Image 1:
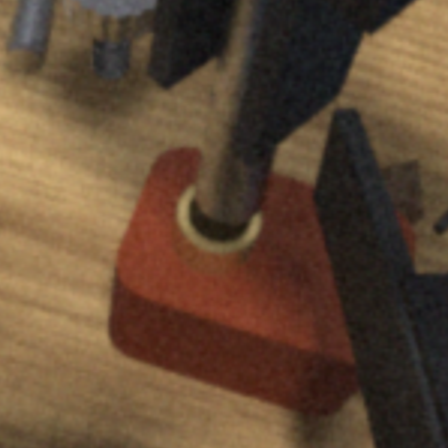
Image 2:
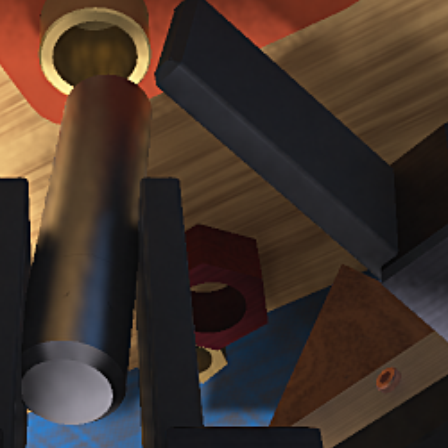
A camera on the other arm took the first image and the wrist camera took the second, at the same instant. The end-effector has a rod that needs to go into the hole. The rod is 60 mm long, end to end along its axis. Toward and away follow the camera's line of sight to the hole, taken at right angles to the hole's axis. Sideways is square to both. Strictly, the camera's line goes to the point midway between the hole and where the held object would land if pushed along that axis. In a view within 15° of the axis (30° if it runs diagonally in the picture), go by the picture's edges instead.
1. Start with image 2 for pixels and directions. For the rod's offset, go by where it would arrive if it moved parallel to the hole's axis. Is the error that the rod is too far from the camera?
Yes
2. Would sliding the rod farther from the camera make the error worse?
Yes
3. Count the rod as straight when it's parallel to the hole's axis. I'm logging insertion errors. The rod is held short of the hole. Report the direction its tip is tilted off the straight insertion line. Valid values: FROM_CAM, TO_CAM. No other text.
FROM_CAM
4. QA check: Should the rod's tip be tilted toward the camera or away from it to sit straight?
The tip should be tilted 4° toward the camera.
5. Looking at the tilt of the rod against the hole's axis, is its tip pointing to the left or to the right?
right
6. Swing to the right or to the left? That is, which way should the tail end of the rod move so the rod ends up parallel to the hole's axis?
right
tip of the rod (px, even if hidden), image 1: (228, 200)
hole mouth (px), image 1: (219, 214)
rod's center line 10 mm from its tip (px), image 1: (235, 167)
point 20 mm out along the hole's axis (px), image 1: (236, 160)
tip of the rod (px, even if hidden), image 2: (109, 106)
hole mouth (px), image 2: (95, 57)
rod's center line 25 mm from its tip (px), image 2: (94, 204)
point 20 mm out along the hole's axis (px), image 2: (95, 132)
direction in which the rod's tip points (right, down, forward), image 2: [0.10, -0.57, 0.81]
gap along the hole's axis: 10.6 mm
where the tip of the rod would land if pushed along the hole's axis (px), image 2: (108, 68)
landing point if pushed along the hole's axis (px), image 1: (219, 226)
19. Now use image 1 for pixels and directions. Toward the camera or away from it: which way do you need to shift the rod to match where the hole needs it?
Away
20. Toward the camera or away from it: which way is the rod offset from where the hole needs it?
Toward
